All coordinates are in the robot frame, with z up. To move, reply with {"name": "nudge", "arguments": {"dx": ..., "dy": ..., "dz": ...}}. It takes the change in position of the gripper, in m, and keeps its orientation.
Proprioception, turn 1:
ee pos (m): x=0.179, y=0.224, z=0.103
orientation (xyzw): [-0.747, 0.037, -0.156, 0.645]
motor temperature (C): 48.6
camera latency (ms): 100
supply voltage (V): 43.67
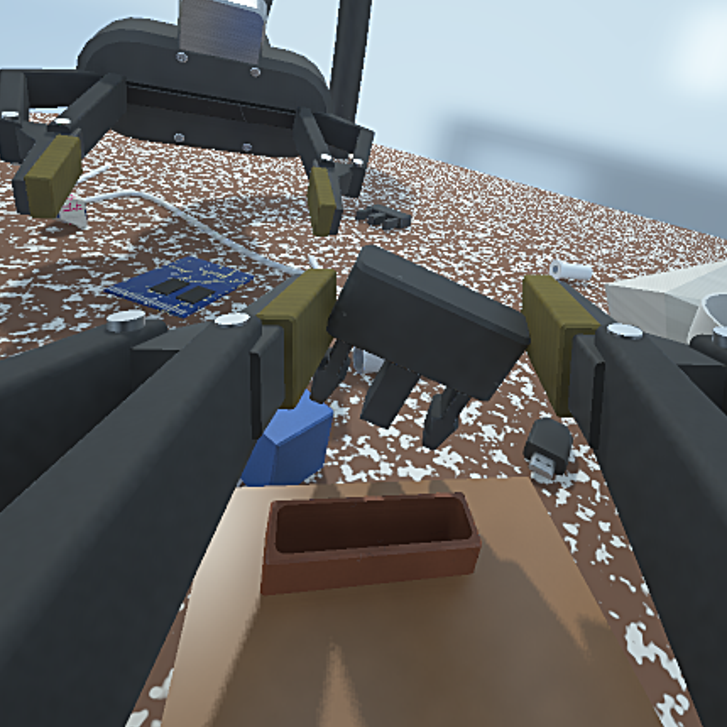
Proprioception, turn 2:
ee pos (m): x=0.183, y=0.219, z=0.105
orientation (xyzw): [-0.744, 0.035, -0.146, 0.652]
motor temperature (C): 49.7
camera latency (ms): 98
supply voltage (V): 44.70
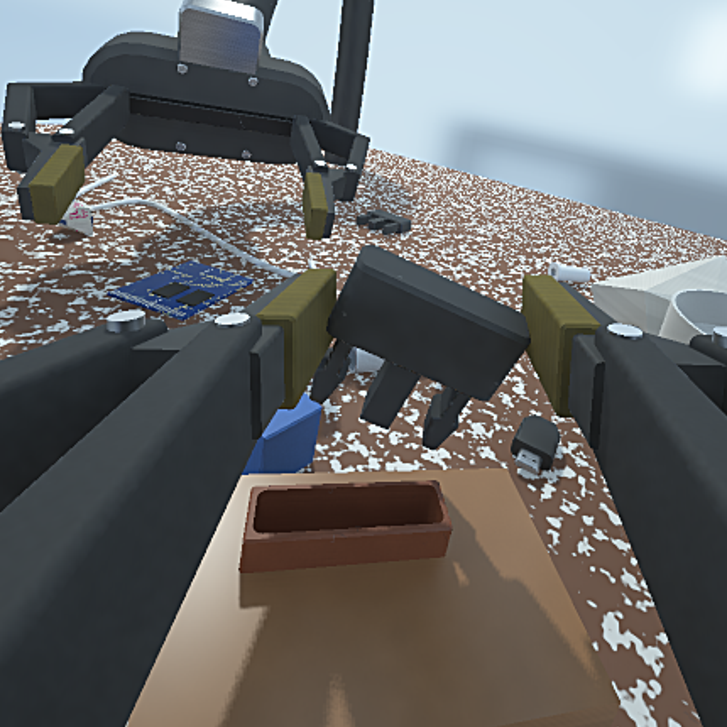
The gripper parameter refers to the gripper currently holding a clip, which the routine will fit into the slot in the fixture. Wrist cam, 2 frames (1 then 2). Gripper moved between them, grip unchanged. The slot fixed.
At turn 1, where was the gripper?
x=0.179, y=0.224, z=0.103
